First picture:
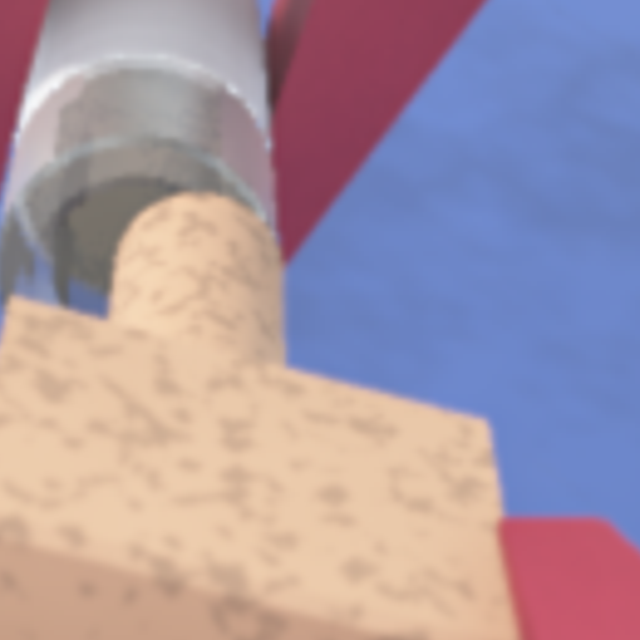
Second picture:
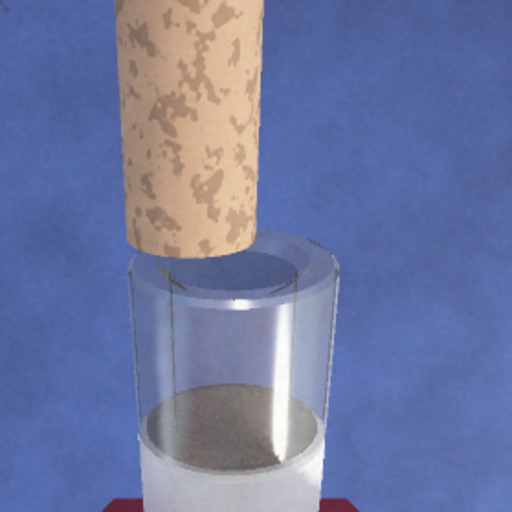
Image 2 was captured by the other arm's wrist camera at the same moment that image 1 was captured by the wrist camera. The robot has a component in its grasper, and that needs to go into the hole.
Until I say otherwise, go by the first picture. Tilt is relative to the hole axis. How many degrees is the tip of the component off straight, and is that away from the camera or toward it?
2.3°, toward the camera

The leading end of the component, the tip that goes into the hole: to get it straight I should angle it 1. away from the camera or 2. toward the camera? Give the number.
1

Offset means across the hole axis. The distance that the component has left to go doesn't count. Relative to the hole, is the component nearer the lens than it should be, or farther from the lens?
Nearer

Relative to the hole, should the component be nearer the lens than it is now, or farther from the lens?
Farther

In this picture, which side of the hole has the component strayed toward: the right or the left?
It has strayed toward the right.
